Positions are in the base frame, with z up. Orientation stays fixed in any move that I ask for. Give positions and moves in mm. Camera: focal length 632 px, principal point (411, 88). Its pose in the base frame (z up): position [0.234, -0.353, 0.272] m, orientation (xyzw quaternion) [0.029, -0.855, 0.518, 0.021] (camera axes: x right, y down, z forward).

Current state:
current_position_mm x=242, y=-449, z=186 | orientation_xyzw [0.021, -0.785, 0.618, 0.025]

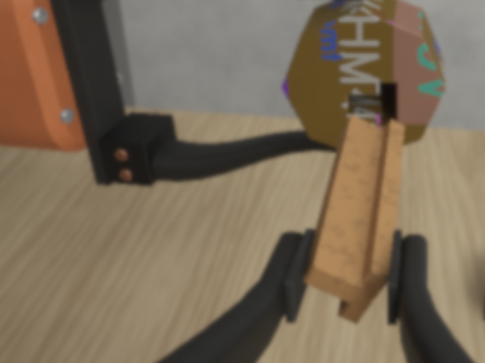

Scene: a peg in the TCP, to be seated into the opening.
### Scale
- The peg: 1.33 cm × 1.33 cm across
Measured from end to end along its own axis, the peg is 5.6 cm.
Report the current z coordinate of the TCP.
186
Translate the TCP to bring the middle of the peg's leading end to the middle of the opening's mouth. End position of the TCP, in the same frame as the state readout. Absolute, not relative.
x=243, y=-472, z=181
